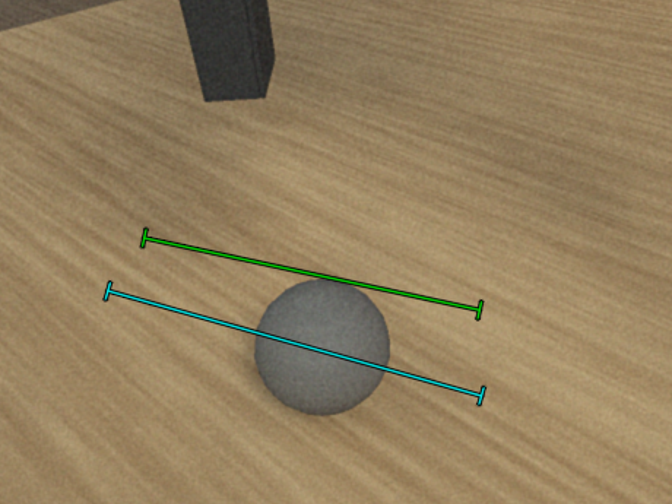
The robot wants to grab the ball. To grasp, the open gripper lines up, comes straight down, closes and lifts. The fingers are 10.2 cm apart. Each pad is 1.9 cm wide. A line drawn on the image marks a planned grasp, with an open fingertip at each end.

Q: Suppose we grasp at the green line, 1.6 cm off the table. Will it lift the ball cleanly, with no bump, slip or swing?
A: No
